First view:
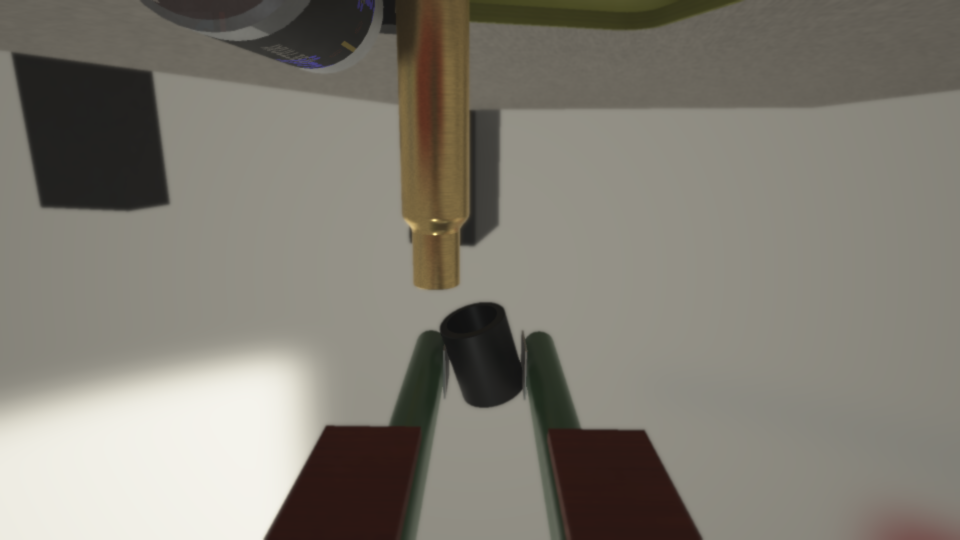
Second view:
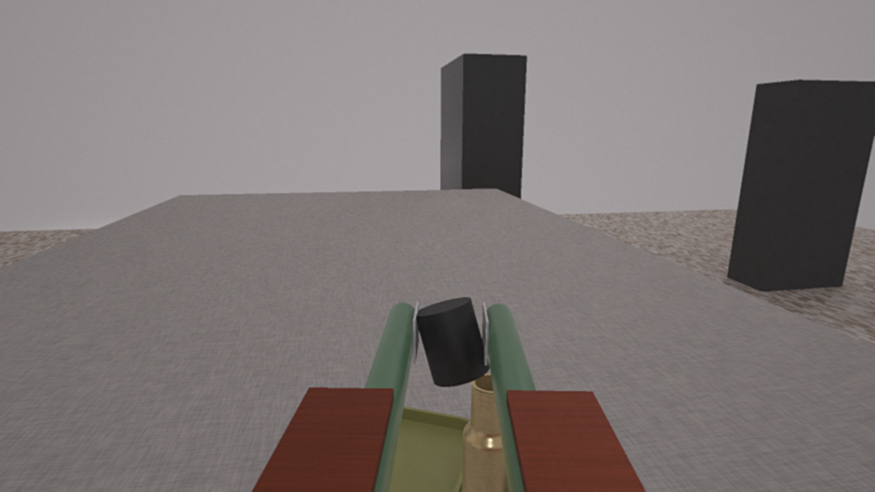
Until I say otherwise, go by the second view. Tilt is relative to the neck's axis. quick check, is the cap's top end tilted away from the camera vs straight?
yes
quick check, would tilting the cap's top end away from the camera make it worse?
yes
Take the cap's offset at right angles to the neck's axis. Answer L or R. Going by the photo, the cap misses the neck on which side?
L
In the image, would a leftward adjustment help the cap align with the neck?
No
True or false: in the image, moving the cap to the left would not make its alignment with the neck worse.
False
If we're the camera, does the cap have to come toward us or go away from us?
away from us
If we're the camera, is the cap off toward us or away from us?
toward us
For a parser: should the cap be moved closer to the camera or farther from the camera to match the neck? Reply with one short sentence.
It should be moved farther from the camera.
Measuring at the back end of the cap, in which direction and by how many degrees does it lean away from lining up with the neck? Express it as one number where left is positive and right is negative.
+16.3°
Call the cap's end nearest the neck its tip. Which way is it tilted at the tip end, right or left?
right
